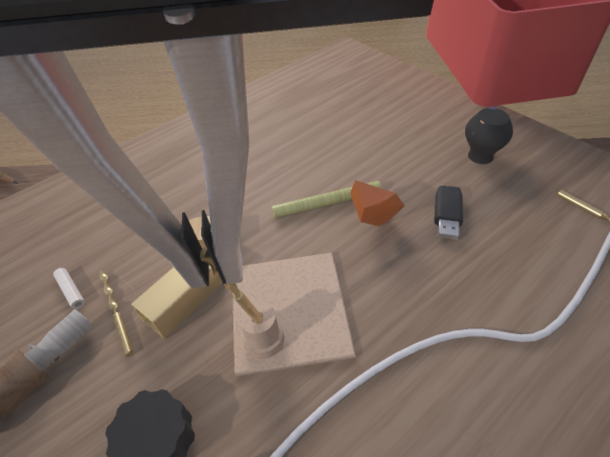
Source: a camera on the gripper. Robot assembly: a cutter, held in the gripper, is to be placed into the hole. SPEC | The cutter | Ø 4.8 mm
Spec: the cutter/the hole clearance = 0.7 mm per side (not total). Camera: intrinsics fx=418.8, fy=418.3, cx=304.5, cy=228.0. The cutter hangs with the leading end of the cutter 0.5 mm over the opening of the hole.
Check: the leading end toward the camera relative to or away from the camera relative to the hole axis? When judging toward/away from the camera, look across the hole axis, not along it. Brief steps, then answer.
Leading end at (258, 319), hole at (257, 316)
Gap along the axis ≈ 0.5 mm
Pushed straight in, it lands at (259, 320)
Its miss has a component of 3.9 px toward the camera
Scale that way ≈ 1.77 px/mm
Offset = 3.9 / 1.77 = 2.2 mm
Answer: toward
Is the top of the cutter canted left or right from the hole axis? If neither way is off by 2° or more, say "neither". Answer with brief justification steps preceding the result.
Leading end at (258, 319)
50 mm back along its center line: (218, 271)
If it were straight, that would be at (240, 259)
The difference has a component of 24.6 px left
At about 2.55 px/mm, that's 24.6 / 2.55 = 9.6 mm
Its top leans asin(9.6 / 50) = 11° that way, so its leading end points right
Answer: left
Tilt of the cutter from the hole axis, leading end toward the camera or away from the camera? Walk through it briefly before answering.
Leading end at (258, 319)
50 mm back along its center line: (218, 271)
If it were straight, that would be at (240, 259)
The difference has a component of 4.0 px toward the camera
At about 1.97 px/mm, that's 4.0 / 1.97 = 2.0 mm
Its top leans asin(2.0 / 50) = 2° that way, so its leading end points away from the camera
Answer: away
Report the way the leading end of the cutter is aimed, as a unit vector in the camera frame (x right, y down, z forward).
[0.23, 0.56, 0.80]
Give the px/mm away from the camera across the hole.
1.8
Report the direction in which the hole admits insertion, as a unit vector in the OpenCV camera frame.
[0.07, 0.65, 0.75]
